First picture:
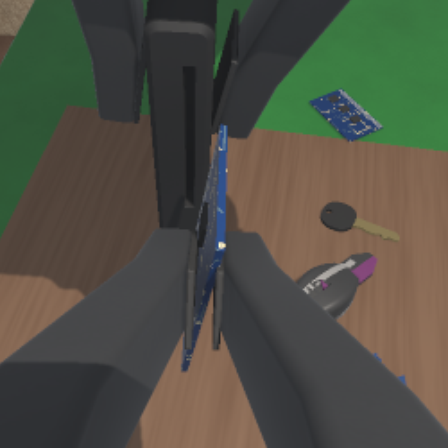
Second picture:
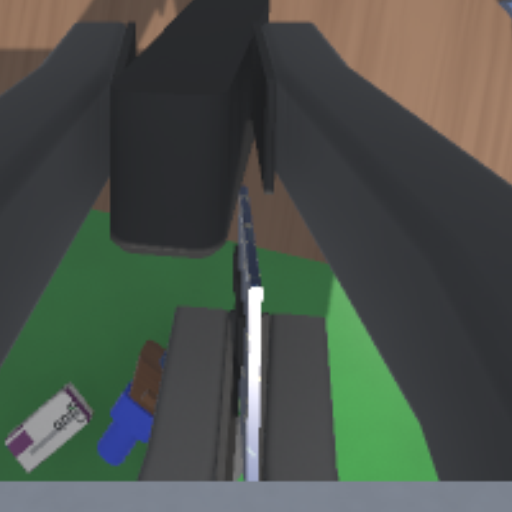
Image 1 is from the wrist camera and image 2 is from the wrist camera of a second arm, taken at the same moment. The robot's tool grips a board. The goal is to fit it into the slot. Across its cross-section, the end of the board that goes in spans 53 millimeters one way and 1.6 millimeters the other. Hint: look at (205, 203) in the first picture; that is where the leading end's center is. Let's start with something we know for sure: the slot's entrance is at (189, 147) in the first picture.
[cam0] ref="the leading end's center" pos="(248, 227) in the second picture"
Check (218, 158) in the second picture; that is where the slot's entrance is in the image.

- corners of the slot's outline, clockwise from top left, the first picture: (182, 66), (194, 67), (193, 207), (184, 207)
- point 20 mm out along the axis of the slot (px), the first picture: (183, 216)
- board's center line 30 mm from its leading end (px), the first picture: (199, 312)
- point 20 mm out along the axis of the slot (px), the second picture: (216, 277)
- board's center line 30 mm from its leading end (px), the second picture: (245, 404)
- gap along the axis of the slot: 13.1 mm
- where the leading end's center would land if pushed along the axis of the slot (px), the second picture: (250, 151)
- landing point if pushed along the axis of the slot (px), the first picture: (207, 160)

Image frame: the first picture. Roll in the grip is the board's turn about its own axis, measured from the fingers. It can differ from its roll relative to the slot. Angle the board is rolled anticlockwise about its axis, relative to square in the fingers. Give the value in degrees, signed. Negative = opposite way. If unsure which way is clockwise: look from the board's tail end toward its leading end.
-7

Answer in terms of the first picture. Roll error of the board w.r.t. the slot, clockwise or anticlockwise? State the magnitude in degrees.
clockwise, 7°

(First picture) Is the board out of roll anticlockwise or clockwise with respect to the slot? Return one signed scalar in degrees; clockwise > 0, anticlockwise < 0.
7

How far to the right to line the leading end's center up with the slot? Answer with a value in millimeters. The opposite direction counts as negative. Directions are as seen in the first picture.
-4.9

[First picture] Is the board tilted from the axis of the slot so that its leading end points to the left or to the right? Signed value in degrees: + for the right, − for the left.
0

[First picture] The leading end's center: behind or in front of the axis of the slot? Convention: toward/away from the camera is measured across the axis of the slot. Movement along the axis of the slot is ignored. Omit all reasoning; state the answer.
behind

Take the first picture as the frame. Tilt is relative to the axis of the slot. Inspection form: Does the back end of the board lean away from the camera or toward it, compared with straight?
The back end leans 6° toward the camera.
